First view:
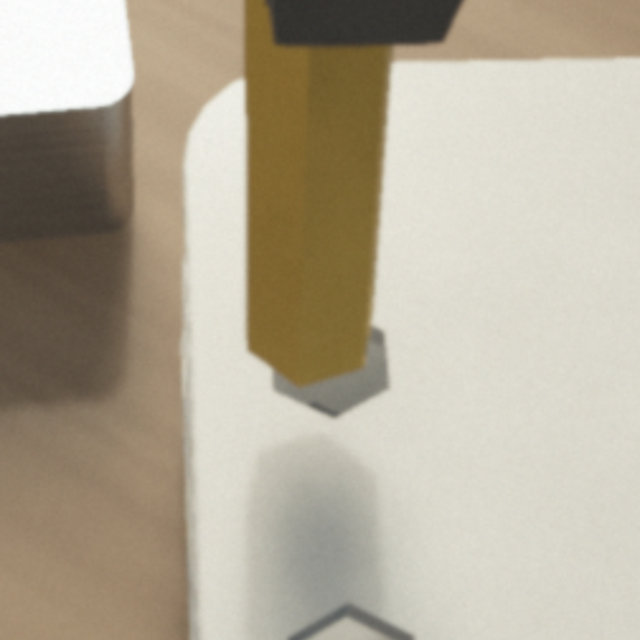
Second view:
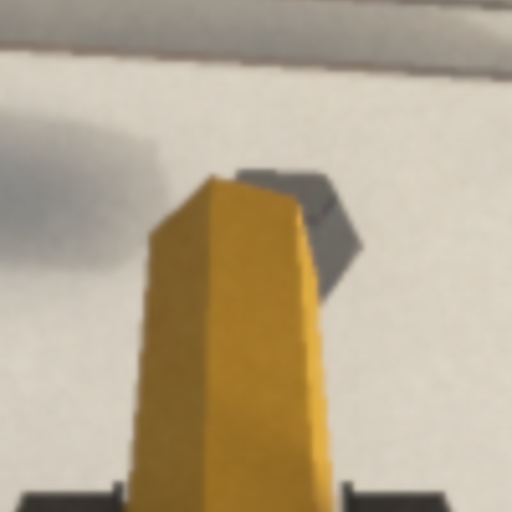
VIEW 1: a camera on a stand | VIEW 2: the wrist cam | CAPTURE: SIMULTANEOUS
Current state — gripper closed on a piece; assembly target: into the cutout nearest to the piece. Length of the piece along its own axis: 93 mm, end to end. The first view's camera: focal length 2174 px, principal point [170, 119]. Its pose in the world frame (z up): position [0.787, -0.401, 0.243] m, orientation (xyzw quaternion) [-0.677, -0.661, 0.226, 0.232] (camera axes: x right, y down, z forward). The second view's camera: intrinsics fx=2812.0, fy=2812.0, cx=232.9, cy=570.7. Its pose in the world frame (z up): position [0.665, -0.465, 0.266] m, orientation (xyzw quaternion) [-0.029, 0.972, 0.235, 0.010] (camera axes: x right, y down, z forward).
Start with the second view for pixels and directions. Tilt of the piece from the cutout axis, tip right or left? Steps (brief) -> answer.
Tip at [233, 255]
30 mm back along its center line: [233, 395]
If it were straight, that would be at [219, 406]
The difference has a component of 13.6 px right
At about 14.1 px/mm, that's 13.6 / 14.1 = 1.0 mm
Its rear end leans asin(1.0 / 30) = 2° that way, so its tip points left
=> Left

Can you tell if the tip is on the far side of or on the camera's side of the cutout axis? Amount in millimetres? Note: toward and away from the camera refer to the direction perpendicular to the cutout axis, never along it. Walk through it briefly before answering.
The second view: tip at [233, 255], cutout at [278, 241]
The first view: tip at [310, 331], cutout at [329, 360]
Let g be the gap along the axis, d the offset away from the second view's camera, and s the offset to the right in the second view
s ≈ -3.6 mm
In the second view it looks 1.3 mm out along the axis: 0.35 g + 0.94 d + 0.02 s = 1.3
In the first view it looks 2.7 mm out along the axis: 0.53 g + 0.12 d + 0.84 s = 2.7
Solving: g = 11.4 mm, d = -2.8 mm
=> Camera's side, 2.8 mm

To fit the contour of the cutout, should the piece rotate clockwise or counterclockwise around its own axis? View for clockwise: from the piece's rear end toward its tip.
Counterclockwise

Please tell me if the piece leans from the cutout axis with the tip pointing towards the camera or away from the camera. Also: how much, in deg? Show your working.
Tip at [233, 255]
30 mm back along its center line: [233, 395]
If it were straight, that would be at [219, 406]
The difference has a component of 11.7 px towards the camera
At about 12.93 px/mm, that's 11.7 / 12.93 = 0.9 mm
Its rear end leans asin(0.9 / 30) = 2° that way, so its tip points away from the camera
=> Away, 2°
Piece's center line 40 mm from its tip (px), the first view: [319, 76]
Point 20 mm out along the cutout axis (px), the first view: [341, 255]
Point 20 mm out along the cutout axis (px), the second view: [273, 331]
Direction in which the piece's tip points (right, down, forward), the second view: [0.00, -0.43, 0.90]
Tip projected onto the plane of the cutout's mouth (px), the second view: [238, 206]
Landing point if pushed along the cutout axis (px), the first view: [304, 389]

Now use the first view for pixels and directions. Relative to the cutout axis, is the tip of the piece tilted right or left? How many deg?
Right, 2°

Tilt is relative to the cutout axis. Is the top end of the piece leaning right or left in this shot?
Left.

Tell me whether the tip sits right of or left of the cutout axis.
Left

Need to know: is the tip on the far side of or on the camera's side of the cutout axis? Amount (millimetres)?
Camera's side, 4.0 mm

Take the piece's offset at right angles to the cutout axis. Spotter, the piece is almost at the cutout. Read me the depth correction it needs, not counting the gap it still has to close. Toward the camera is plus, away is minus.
-4.0 mm
